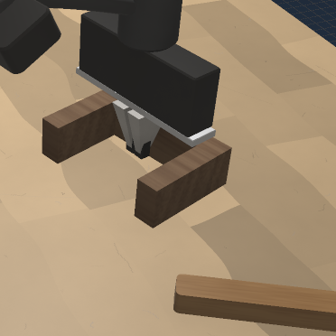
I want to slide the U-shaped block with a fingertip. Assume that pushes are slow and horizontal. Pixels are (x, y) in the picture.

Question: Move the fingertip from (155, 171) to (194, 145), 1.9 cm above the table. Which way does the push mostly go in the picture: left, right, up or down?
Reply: right

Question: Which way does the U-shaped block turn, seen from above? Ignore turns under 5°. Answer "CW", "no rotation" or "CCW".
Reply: CCW
